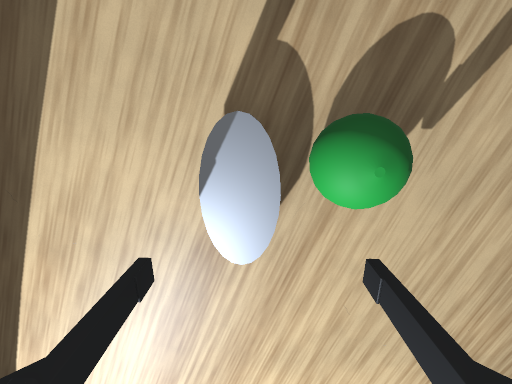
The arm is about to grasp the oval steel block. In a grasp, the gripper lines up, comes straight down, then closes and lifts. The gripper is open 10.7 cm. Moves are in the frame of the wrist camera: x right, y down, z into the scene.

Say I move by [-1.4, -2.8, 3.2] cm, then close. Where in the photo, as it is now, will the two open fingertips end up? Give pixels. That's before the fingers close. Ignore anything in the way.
[152, 209] and [318, 210]

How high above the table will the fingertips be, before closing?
2.0 cm

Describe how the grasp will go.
It's held firmly, and lifts cleanly.

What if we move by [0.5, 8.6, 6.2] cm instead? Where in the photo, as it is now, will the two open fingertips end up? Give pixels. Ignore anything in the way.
[195, 355] and [334, 356]

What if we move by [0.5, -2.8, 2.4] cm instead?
[178, 210] and [353, 211]

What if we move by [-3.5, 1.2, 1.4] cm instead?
[101, 281] and [289, 282]

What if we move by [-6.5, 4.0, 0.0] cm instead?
[26, 348] and [235, 350]

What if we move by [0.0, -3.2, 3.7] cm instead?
[177, 202] and [338, 203]

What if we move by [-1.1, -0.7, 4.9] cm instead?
[167, 236] and [316, 237]

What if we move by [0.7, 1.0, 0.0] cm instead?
[167, 289] and [378, 290]
